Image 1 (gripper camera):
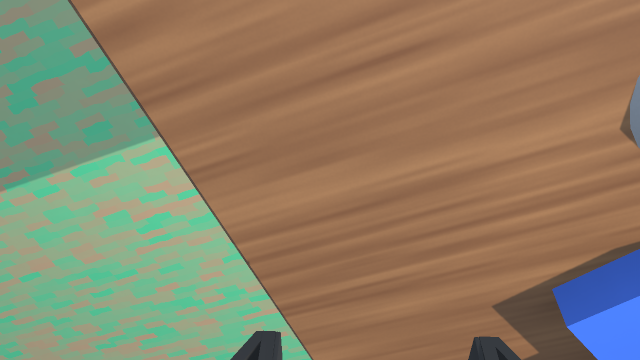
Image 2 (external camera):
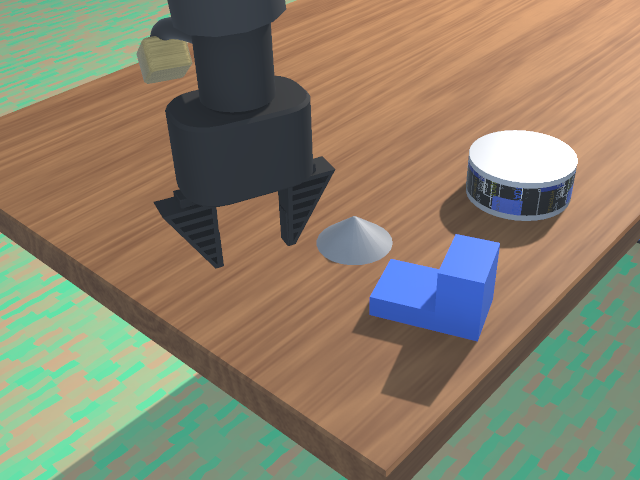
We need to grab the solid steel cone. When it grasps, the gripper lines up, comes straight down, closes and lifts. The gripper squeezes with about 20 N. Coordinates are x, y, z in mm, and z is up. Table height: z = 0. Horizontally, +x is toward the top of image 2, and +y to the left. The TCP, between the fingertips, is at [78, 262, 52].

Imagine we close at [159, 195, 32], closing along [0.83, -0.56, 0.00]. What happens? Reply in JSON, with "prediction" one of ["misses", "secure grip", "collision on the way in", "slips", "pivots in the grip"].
{"prediction": "misses"}
